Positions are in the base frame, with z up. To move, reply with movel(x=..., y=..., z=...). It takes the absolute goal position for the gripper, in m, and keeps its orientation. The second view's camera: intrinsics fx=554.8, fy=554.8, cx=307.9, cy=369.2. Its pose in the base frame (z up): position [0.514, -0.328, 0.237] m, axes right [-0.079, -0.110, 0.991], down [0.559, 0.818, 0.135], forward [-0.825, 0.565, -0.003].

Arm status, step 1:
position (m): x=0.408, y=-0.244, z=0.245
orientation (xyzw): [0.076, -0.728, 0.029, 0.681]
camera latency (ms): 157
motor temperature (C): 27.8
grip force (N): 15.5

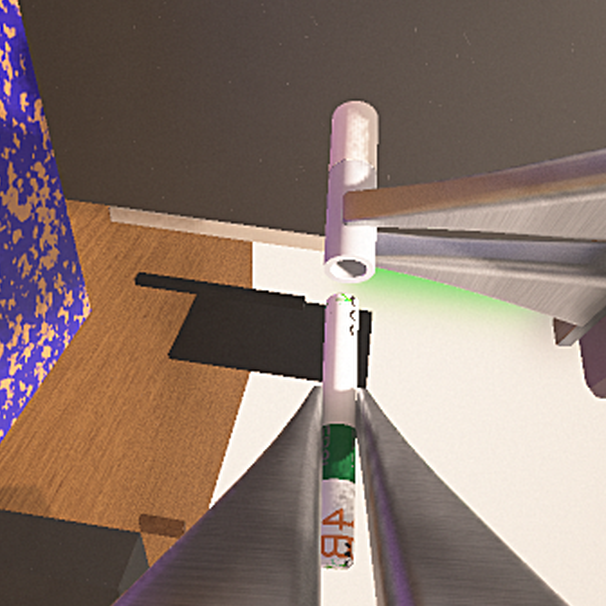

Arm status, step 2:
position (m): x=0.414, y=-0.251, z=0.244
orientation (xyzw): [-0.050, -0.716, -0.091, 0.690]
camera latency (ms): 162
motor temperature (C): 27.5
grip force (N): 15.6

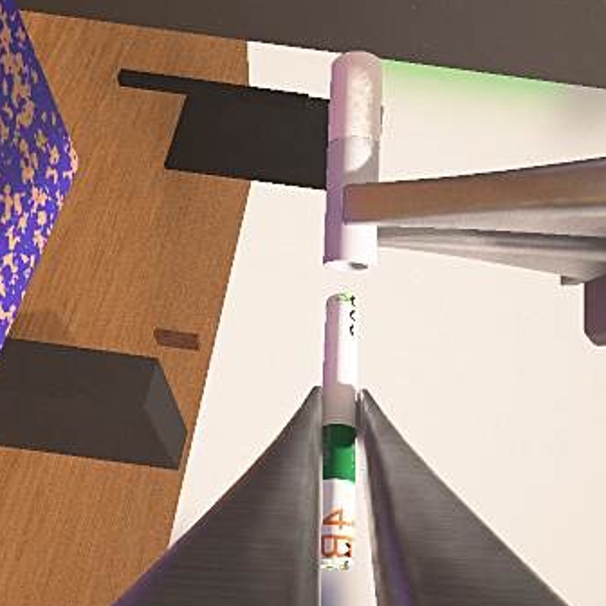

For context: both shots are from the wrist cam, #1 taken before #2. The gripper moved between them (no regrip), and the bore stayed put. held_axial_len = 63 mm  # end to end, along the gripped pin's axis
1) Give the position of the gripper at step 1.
x=0.408, y=-0.244, z=0.245
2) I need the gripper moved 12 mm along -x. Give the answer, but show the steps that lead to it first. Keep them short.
Now at x=0.414, y=-0.251, z=0.244
Move by x=-0.012, y=0.000, z=0.000
x: 0.414 - 0.012 = 0.402
y: -0.251 + 0.000 = -0.251
z: 0.244 + 0.000 = 0.244
=> movel(x=0.402, y=-0.251, z=0.244)
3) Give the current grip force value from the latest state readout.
15.6 N
